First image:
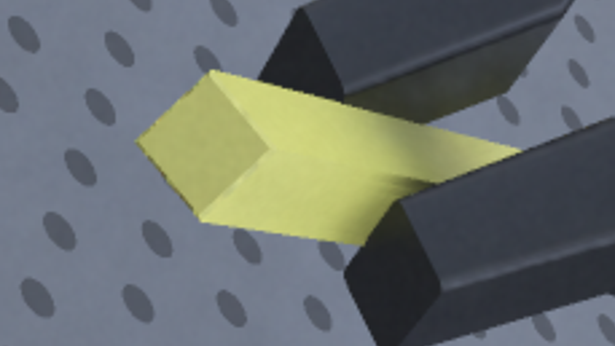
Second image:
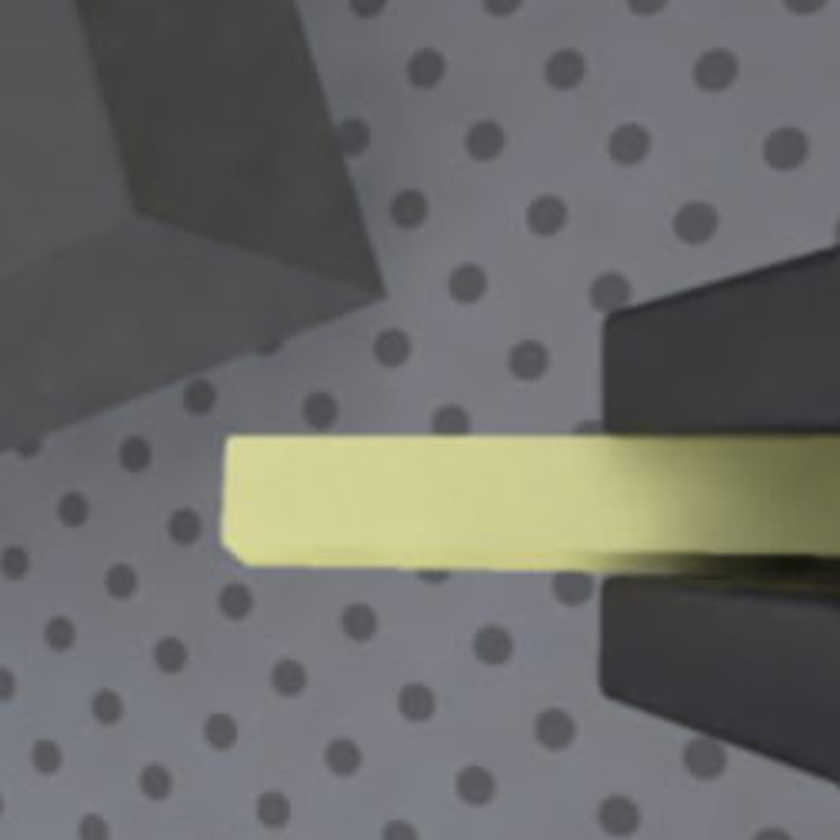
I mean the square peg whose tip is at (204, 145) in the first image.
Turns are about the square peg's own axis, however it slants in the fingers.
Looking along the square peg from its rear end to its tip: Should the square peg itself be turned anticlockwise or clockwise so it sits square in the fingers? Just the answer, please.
anticlockwise
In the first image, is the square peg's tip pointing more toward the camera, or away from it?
toward
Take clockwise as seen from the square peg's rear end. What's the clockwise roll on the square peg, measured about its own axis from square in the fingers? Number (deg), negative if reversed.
13
